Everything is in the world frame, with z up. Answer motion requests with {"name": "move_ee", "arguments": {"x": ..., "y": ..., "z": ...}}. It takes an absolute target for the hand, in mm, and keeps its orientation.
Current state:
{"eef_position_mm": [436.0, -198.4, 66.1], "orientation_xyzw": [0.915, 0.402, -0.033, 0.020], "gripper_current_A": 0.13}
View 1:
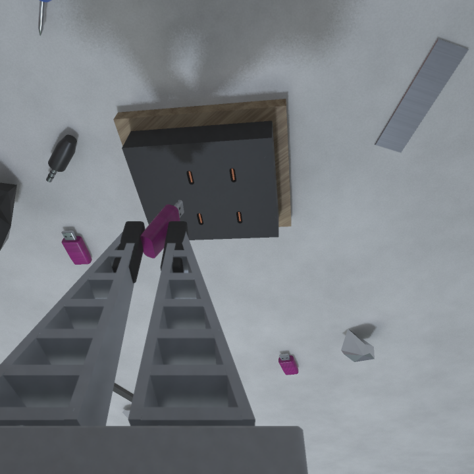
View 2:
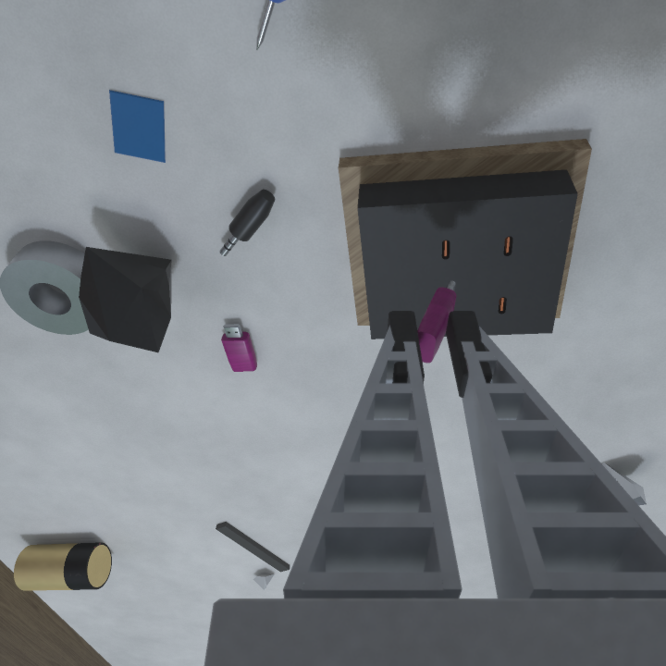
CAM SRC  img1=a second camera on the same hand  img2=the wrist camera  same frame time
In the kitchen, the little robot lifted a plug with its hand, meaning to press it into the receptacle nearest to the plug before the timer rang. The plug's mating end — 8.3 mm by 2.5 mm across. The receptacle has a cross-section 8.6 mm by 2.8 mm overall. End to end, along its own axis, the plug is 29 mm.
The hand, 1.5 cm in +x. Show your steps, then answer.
Now at [436.0, -198.4, 66.1]
Move by [15.0, 0.0, 0.0]
x: 436.0 + 15.0 = 451.0
y: -198.4 + 0.0 = -198.4
z: 66.1 + 0.0 = 66.1
Final answer: {"name": "move_ee", "arguments": {"x": 451.0, "y": -198.4, "z": 66.1}}
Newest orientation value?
[0.915, 0.402, -0.033, 0.020]
